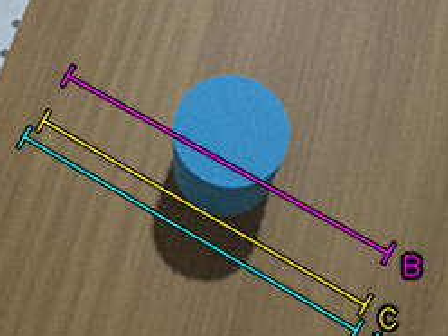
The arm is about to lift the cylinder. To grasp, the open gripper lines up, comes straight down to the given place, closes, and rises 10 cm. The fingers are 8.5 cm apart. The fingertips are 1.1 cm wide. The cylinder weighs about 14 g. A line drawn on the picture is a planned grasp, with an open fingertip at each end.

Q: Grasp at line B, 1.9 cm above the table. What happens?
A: It's held firmly, and lifts cleanly.
